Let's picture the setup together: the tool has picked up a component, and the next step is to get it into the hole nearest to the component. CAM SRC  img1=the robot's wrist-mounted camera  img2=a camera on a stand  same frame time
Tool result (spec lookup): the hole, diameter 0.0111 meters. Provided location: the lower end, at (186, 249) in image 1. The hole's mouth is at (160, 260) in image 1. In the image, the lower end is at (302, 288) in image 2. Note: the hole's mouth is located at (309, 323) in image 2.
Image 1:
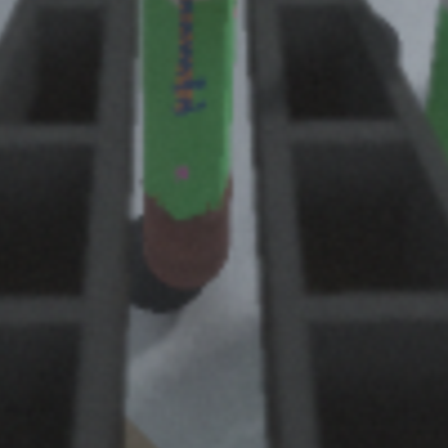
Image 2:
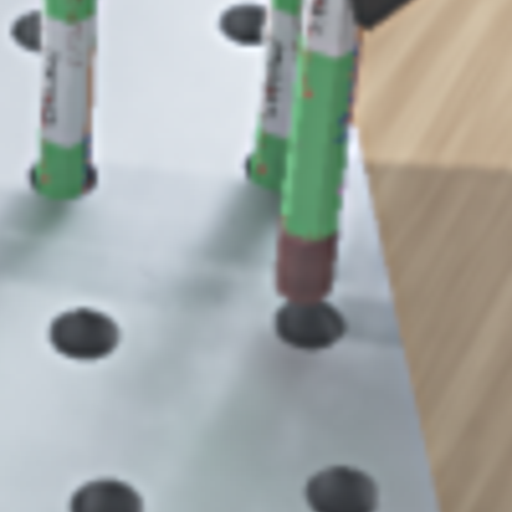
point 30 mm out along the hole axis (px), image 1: (155, 99)
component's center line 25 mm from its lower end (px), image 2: (316, 166)
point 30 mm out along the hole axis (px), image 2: (326, 181)
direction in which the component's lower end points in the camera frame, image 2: [-0.06, 0.68, 0.73]
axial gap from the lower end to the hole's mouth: 4.8 mm
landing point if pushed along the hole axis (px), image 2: (300, 309)
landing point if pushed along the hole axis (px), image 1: (186, 272)

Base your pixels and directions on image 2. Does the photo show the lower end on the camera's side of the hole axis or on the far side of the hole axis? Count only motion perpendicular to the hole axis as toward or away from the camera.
far side

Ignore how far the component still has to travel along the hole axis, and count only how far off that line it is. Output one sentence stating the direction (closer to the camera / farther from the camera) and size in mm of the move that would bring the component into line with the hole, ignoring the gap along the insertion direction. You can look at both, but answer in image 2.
Move it 2.7 mm closer to the camera.

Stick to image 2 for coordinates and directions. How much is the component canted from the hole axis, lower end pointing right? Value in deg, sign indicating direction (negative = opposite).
0

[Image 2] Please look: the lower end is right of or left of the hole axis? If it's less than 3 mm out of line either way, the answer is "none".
none

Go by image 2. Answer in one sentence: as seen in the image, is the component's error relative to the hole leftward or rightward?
Its error is leftward.

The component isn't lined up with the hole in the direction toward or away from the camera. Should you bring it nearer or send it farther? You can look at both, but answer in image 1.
Farther
